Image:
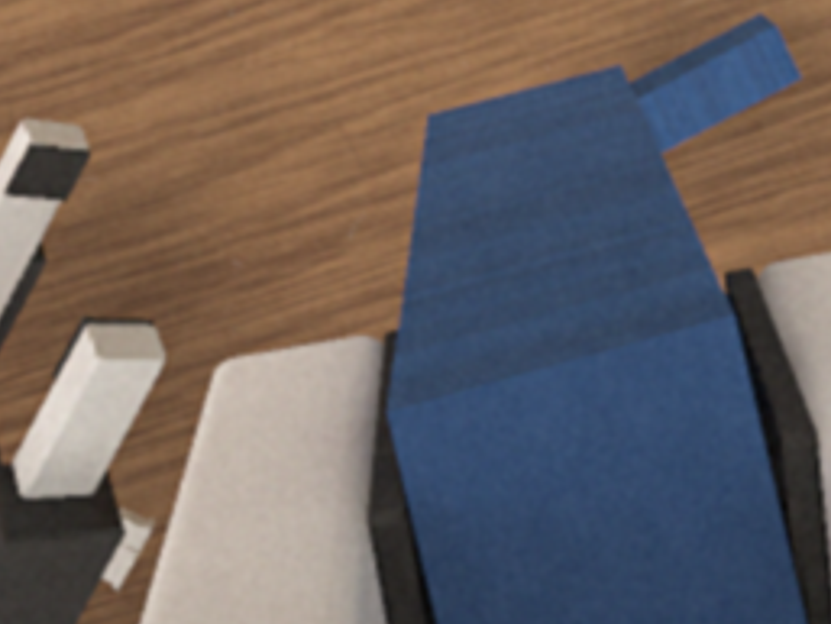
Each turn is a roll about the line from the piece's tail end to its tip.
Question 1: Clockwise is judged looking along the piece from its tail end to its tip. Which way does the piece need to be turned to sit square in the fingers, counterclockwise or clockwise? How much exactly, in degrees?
clockwise, 5 degrees
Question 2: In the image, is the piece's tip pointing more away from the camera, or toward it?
away
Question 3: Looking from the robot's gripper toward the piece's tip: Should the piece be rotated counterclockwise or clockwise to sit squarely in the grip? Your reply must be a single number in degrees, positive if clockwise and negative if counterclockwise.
5
